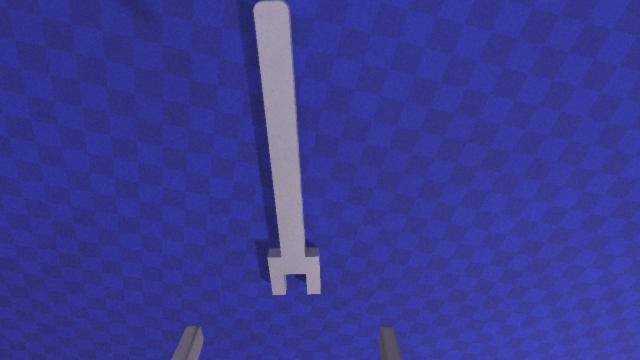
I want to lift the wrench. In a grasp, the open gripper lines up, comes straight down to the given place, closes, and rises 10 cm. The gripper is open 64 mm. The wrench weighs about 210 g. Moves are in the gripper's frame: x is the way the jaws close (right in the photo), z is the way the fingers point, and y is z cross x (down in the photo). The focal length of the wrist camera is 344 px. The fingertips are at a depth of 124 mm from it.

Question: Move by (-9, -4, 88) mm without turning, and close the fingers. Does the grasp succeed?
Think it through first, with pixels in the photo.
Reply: Open fingertips: (230, 192) and (341, 193)
Their height above the table: 4 mm
Way in: clear.
The fingers overlap it by 4 mm from their tips.
Width at the pads: 14 mm
Once gripped, the pads press on it head-on.
Weight: about 210 g
Center of mass: (288, 191), 1 mm horizontally from the middle of where it's gripped
The pads can hold that.
Answer: Yes.

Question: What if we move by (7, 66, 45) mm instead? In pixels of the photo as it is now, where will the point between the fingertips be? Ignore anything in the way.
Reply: (312, 337)

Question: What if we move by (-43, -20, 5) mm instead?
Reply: (163, 281)
